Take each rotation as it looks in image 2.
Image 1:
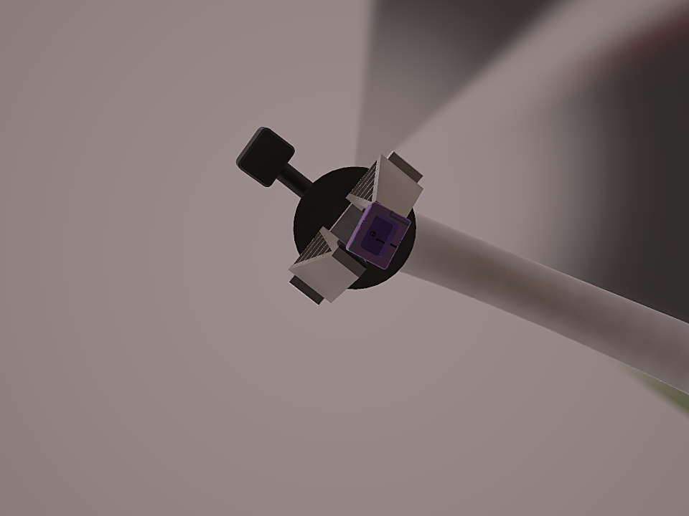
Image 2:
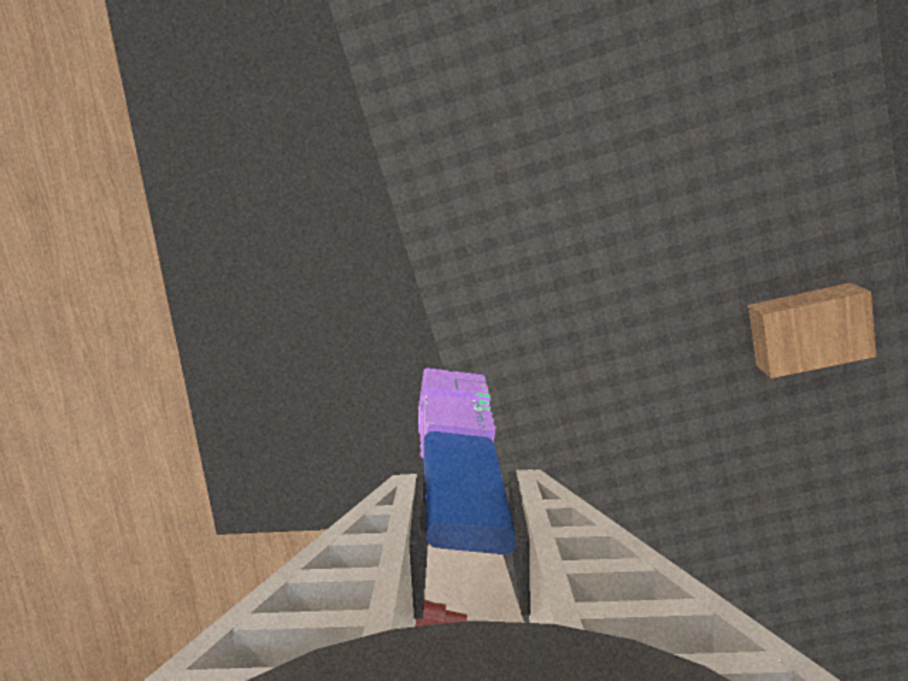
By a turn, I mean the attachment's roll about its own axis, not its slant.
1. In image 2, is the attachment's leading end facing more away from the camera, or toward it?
Away
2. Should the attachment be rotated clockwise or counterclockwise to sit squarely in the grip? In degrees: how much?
11° counterclockwise
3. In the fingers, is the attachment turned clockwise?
Yes
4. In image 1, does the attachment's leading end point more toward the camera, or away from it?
Toward
